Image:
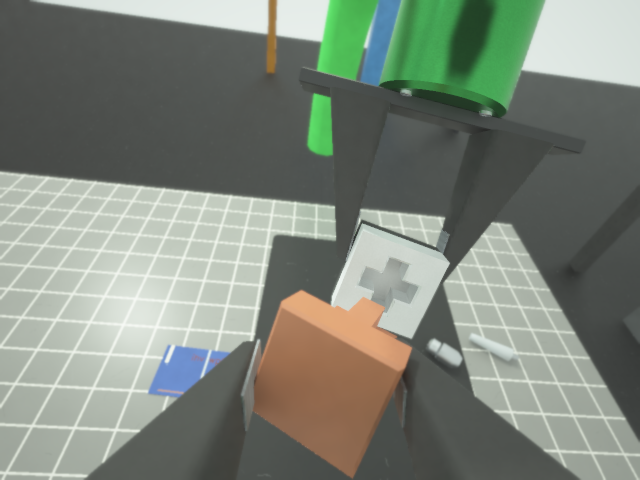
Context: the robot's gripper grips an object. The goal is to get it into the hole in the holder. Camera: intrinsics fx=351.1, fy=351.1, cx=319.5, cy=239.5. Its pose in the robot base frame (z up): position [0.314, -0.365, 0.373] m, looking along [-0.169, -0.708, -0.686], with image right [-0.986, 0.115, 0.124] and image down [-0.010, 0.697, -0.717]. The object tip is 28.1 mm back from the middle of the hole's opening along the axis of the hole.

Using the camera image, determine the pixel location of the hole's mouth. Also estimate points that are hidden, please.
(388, 286)
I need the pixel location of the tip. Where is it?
(362, 330)
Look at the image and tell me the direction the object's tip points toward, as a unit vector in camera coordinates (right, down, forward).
[0.38, -0.11, 0.92]
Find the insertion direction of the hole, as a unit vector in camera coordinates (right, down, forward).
[0.08, -0.27, 0.96]
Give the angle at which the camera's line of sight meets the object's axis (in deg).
26°
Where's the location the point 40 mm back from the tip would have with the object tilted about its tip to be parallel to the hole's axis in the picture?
(367, 407)
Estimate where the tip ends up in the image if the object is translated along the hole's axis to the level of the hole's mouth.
(359, 298)
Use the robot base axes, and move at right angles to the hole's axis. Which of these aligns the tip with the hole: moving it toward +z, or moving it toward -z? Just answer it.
+z
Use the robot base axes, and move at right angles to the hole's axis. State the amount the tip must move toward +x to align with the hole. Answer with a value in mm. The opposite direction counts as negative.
-11.8
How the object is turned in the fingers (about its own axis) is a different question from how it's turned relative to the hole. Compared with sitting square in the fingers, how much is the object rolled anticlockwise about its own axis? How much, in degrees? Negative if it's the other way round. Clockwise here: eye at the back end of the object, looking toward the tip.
-22
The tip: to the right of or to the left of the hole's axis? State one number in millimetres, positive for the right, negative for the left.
-13.5
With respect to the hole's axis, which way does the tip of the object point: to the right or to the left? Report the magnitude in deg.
Right, 16°
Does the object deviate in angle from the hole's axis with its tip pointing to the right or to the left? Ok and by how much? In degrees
Right, 16°
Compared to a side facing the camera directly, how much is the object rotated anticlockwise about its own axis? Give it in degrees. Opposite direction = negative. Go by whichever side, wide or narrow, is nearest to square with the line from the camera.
13
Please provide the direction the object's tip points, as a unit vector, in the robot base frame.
[-0.53, -0.68, -0.50]
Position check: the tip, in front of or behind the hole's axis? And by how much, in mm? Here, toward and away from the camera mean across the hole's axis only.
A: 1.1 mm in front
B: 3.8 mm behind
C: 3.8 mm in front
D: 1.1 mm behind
B
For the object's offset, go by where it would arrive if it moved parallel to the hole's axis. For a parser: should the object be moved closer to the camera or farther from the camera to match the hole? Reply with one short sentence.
It should be moved closer to the camera.
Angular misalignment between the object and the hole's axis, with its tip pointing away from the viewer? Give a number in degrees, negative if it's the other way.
12
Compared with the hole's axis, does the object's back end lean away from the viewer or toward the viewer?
Toward
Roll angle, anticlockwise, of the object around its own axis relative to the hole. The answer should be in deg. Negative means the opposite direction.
1
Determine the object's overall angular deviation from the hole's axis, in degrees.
20°
